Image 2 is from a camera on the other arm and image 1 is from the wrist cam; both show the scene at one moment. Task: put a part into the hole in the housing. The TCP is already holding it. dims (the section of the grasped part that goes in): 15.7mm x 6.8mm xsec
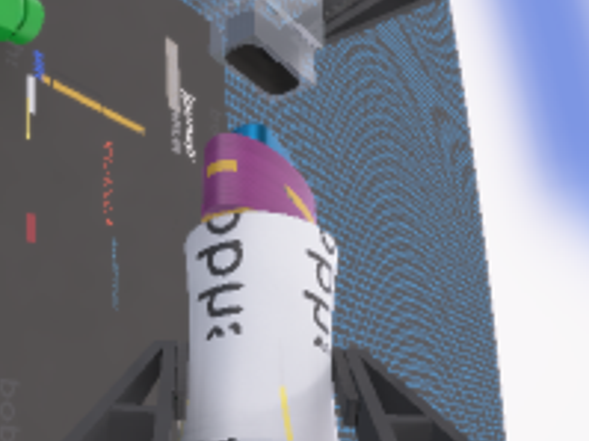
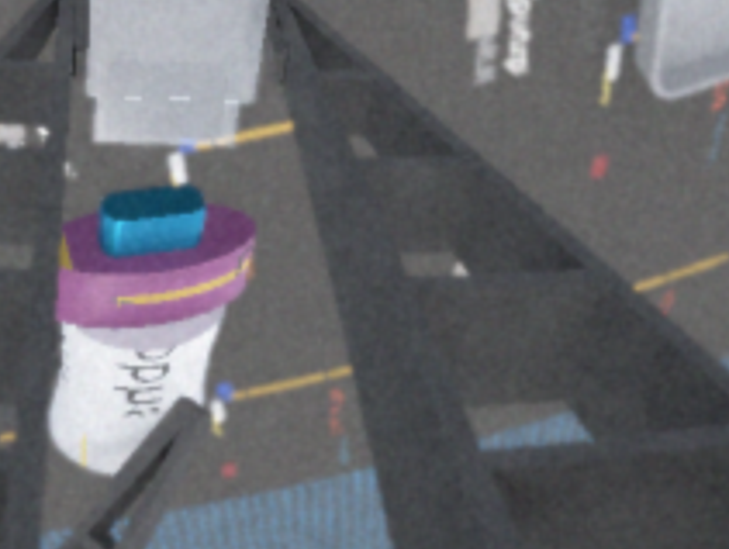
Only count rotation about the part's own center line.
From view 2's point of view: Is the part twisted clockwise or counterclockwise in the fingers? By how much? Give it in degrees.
clockwise, 28.0 degrees
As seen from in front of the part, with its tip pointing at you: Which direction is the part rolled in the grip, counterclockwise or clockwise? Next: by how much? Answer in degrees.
clockwise, 28.0 degrees
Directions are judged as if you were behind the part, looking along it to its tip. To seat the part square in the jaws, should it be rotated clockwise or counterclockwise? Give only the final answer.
clockwise
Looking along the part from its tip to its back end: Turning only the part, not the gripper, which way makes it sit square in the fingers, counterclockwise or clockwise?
counterclockwise
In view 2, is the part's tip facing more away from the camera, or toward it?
toward
